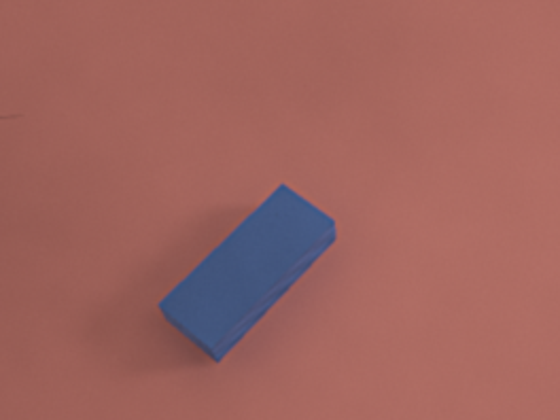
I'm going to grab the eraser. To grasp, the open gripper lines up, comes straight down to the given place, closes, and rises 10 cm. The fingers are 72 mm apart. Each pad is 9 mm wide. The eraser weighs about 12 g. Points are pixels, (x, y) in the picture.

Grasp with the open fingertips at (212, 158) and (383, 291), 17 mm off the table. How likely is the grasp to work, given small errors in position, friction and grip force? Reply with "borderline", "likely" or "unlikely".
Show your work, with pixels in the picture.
Way in: clear.
Between the pads: nothing. They close 5 mm short of it.
Answer: unlikely
